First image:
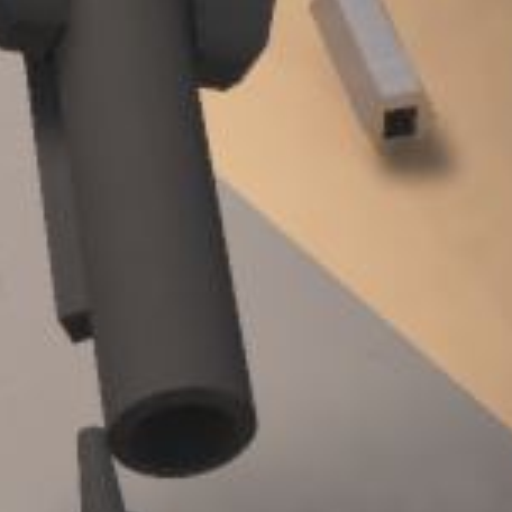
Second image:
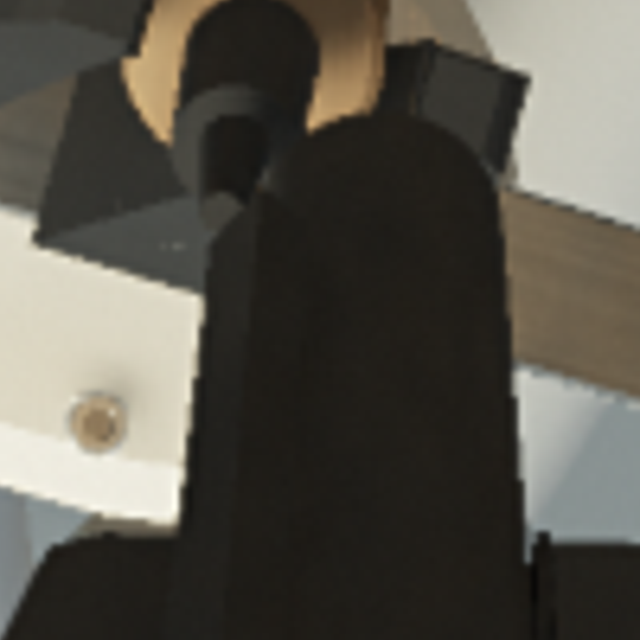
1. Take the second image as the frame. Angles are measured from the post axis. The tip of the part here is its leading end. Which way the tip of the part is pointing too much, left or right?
It points too much to the left.
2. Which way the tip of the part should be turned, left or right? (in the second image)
It should be turned to the right.
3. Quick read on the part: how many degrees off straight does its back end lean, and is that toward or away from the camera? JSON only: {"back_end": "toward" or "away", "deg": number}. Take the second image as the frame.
{"back_end": "toward", "deg": 2.0}
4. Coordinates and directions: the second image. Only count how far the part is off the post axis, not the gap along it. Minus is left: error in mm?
6.9 mm
